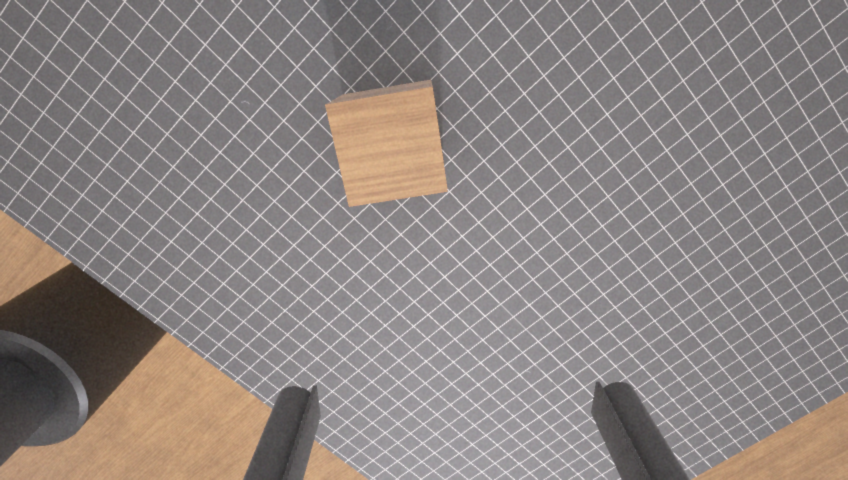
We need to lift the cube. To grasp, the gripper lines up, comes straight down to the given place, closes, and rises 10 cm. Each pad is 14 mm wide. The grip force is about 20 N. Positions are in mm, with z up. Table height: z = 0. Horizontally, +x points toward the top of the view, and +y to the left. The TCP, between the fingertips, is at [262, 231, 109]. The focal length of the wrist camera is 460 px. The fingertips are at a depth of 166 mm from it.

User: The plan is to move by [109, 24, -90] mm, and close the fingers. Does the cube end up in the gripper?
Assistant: No.

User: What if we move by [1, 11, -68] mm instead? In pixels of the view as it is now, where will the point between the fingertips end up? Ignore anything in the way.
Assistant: [424, 300]

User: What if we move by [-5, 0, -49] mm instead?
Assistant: [448, 333]

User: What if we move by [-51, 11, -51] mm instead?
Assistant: [425, 407]

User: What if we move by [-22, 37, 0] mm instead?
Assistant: [357, 444]
